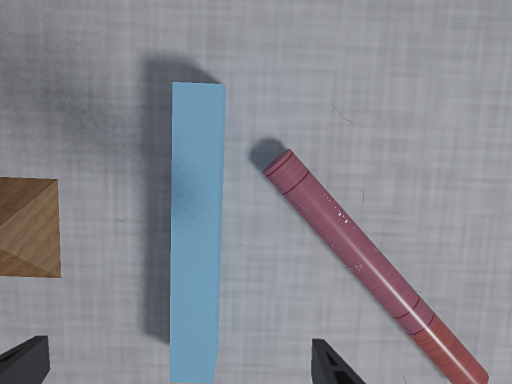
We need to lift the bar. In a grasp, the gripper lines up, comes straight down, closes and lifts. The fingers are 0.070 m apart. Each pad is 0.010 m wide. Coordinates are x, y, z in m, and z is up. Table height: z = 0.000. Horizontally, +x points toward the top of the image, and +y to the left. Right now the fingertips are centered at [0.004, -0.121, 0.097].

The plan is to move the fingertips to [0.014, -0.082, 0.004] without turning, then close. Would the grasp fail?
Yes.

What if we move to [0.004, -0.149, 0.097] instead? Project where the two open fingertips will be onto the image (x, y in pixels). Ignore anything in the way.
[155, 352] and [417, 355]

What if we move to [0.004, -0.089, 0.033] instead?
[38, 270] and [214, 273]

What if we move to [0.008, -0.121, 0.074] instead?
[78, 305] and [303, 308]
